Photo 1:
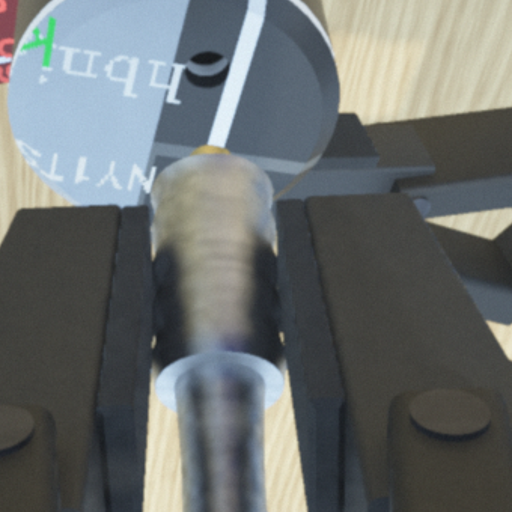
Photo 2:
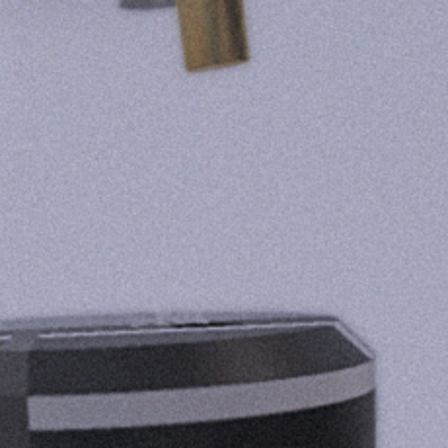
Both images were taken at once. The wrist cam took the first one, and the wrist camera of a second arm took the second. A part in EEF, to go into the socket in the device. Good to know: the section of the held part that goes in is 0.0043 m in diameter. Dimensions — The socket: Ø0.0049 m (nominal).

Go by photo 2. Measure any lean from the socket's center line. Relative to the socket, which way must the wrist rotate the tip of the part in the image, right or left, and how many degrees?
Left, 6 degrees
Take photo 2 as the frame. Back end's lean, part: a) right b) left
b
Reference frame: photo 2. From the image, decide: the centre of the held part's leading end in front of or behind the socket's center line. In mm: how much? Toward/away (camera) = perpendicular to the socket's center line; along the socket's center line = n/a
behind, 1 mm
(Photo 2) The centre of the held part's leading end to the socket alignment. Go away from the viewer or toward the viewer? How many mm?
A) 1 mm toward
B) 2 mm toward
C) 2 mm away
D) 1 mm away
A
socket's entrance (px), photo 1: [207, 70]
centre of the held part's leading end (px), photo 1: [210, 159]
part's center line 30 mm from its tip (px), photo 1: [221, 431]
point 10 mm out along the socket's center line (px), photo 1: [212, 129]
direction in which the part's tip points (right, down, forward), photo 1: [-0.01, -0.76, 0.65]
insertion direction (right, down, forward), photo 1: [-0.04, -0.69, 0.73]
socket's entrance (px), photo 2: [207, 325]
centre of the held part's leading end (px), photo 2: [218, 67]
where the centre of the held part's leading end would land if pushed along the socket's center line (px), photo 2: [223, 323]
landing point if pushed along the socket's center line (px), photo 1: [201, 60]
